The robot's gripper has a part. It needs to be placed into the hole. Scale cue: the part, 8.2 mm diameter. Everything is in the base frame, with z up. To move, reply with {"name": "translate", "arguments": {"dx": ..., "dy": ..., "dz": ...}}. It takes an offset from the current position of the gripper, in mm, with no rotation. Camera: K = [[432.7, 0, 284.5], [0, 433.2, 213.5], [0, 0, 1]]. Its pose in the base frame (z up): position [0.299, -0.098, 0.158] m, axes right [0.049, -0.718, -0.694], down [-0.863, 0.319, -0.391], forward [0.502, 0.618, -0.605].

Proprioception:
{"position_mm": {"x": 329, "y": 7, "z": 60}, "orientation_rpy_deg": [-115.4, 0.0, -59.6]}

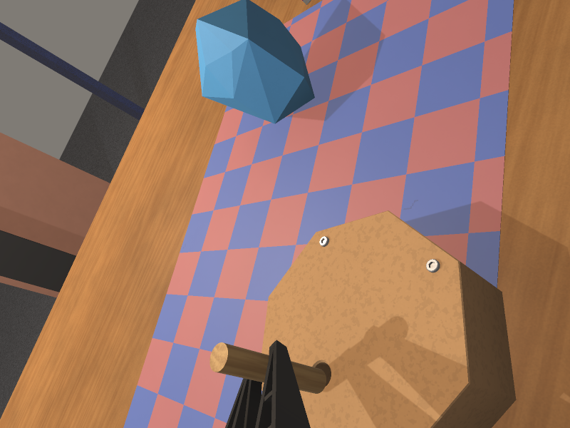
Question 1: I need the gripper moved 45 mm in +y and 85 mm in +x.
{"name": "translate", "arguments": {"dx": 85, "dy": 45, "dz": 0}}
